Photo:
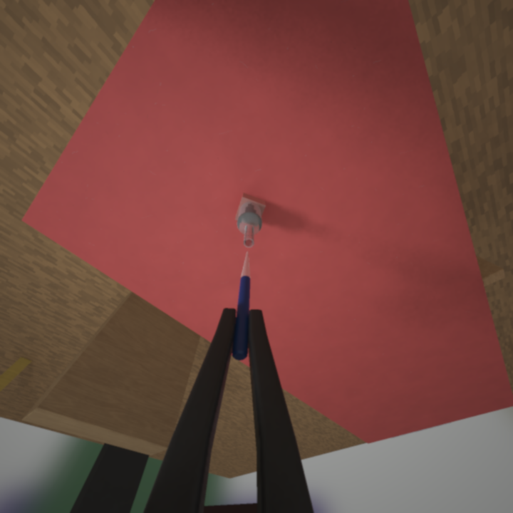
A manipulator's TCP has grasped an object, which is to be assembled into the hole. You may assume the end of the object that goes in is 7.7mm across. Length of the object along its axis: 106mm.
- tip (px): (247, 251)
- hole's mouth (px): (248, 243)
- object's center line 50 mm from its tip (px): (245, 284)
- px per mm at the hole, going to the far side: 0.8
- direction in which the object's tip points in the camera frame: [0.00, -0.52, 0.86]
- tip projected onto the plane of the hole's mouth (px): (248, 242)
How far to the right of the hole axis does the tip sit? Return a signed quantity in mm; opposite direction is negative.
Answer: -0.8
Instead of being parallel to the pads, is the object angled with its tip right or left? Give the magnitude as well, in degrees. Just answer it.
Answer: right, 0.7 deg
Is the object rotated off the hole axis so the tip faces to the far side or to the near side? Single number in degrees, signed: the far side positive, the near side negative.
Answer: -0.8
